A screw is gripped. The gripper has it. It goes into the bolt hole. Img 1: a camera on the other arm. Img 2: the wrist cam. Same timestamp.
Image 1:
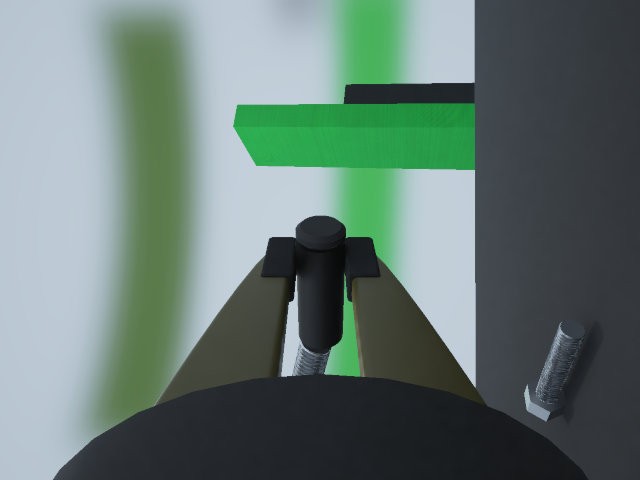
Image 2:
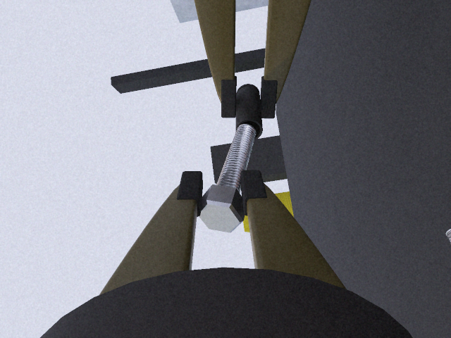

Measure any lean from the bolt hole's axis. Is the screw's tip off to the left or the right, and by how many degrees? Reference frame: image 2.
The right, 11°
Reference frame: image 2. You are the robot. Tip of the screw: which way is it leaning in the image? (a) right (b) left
a
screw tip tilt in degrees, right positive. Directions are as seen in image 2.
11
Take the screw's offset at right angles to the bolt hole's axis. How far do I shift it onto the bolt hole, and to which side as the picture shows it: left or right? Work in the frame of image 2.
1.6 mm to the right
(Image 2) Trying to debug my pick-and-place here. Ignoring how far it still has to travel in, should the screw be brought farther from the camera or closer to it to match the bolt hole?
Farther
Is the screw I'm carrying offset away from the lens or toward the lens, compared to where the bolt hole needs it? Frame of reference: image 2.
It's offset toward the lens.
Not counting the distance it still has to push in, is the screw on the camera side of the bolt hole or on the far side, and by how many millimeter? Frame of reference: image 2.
On the camera side, 1.1 mm.
